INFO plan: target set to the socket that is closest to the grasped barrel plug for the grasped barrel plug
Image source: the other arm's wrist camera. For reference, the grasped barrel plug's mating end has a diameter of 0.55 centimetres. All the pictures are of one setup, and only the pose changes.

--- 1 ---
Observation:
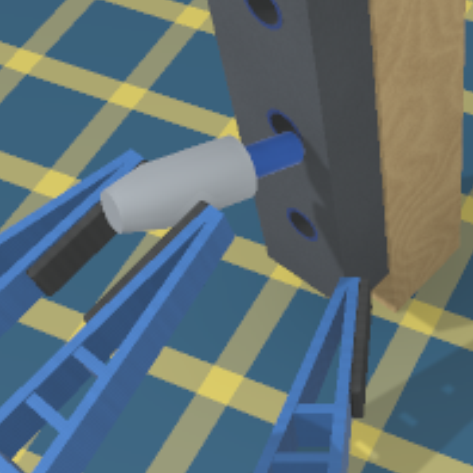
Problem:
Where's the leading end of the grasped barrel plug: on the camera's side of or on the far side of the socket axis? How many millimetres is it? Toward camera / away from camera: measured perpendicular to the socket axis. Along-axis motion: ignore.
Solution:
camera's side, 1.1 mm
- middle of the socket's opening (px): (284, 128)
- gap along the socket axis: 0.8 mm

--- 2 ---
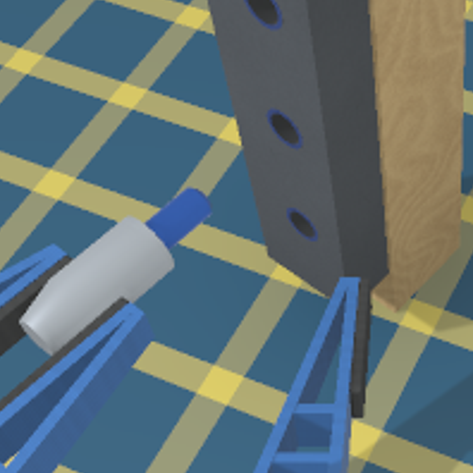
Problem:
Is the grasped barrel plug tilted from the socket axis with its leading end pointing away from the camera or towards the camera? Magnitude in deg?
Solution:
0 degrees
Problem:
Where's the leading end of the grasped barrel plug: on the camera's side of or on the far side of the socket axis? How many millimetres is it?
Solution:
0.0 mm
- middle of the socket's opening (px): (284, 128)
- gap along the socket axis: 18.6 mm

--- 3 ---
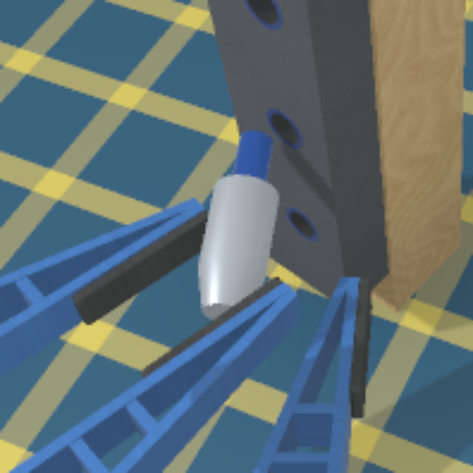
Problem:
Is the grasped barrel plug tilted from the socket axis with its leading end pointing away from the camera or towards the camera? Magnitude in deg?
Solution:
away, 17 degrees
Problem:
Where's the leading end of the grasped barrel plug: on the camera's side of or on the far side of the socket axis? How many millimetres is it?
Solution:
far side, 3.1 mm
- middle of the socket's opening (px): (284, 128)
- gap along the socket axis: 3.2 mm

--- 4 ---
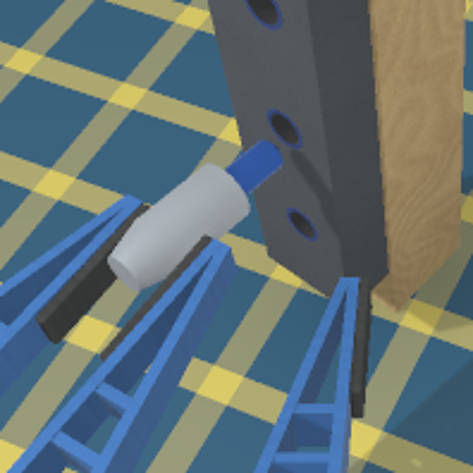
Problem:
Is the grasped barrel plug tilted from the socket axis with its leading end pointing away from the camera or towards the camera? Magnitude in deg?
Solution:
away, 2 degrees
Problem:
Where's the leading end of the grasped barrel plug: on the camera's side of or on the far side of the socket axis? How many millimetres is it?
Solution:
far side, 2.2 mm
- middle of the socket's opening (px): (284, 128)
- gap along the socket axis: 3.1 mm

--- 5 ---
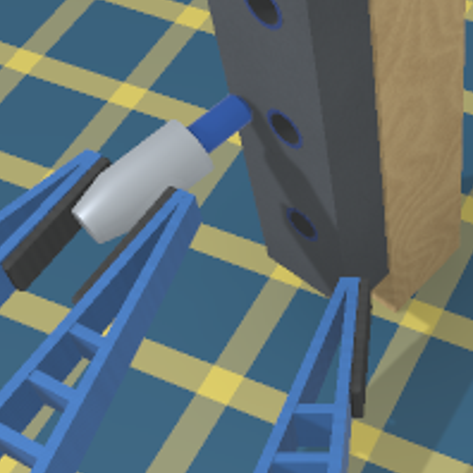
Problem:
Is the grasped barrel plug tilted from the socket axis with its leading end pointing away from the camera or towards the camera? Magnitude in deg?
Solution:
towards, 10 degrees
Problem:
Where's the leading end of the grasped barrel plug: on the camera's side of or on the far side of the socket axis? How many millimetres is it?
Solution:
far side, 5.0 mm
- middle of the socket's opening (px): (284, 128)
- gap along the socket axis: 0.5 mm

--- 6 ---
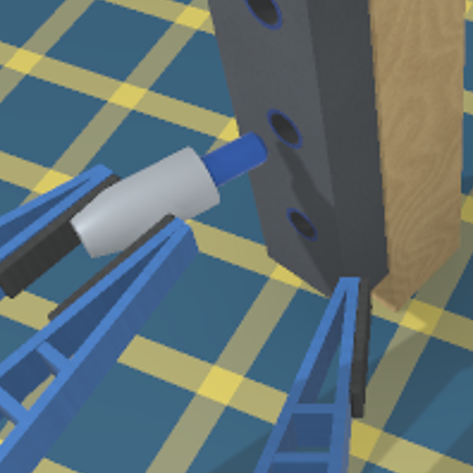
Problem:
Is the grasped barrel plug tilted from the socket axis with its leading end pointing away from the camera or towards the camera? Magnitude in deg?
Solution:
towards, 10 degrees
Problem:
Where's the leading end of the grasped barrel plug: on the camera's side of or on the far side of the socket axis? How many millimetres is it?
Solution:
far side, 3.8 mm
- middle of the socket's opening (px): (284, 128)
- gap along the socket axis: 3.2 mm

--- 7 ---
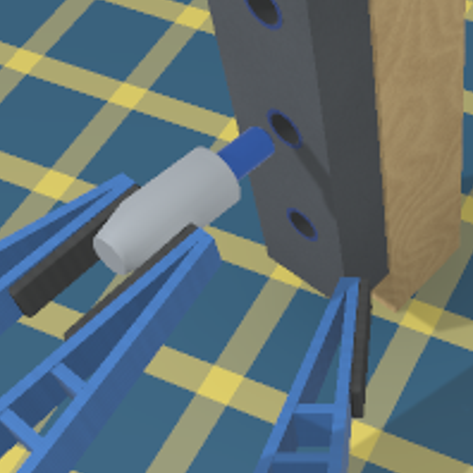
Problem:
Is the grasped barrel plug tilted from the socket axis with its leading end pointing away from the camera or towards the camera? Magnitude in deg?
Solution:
away, 5 degrees
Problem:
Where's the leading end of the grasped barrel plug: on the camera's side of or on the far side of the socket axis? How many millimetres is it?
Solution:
camera's side, 1.1 mm
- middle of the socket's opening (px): (284, 128)
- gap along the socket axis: 4.3 mm

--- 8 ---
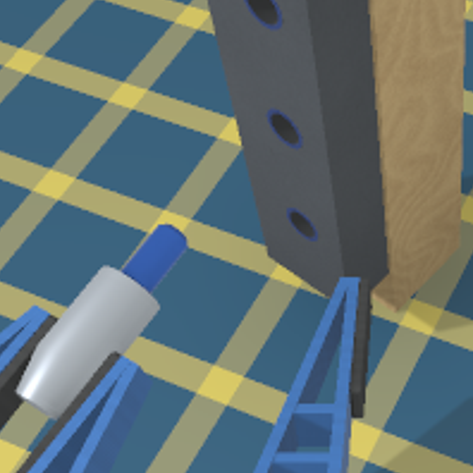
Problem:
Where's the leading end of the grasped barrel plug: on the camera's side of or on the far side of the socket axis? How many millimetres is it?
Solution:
camera's side, 0.5 mm
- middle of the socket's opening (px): (284, 128)
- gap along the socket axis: 25.6 mm
